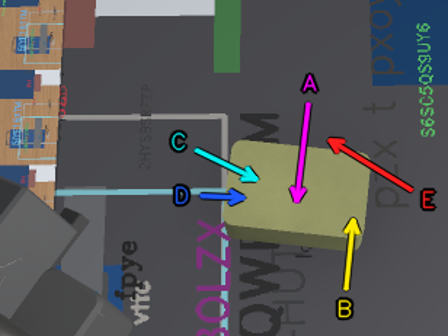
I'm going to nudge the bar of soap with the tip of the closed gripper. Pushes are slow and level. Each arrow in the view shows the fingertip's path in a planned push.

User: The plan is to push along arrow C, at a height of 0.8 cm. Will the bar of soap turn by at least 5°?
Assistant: No.
